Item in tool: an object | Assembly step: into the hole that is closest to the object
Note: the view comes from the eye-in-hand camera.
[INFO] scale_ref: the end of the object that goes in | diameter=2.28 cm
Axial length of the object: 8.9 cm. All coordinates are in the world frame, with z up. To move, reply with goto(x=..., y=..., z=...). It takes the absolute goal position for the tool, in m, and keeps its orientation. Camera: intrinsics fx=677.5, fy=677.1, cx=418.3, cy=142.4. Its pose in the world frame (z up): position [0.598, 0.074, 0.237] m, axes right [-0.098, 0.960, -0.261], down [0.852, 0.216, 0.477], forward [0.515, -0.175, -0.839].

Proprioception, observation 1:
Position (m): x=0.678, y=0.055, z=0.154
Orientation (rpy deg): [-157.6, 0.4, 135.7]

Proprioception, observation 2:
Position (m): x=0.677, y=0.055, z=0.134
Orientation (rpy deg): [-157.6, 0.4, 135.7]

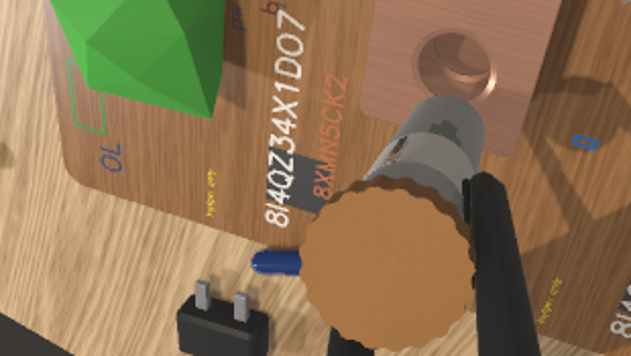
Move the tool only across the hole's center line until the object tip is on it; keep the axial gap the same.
goto(x=0.671, y=0.050, z=0.134)
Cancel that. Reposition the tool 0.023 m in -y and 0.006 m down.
goto(x=0.677, y=0.032, z=0.128)
